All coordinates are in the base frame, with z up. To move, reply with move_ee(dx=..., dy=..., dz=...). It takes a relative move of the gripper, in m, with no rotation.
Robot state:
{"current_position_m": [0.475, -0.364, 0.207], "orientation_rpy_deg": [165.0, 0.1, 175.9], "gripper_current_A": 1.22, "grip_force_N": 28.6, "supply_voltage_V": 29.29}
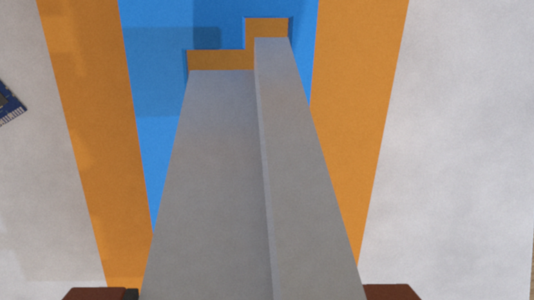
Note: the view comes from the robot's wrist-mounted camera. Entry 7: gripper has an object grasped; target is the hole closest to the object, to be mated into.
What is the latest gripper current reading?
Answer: 1.22 A

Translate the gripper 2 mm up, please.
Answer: move_ee(dx=0.000, dy=0.000, dz=0.002)
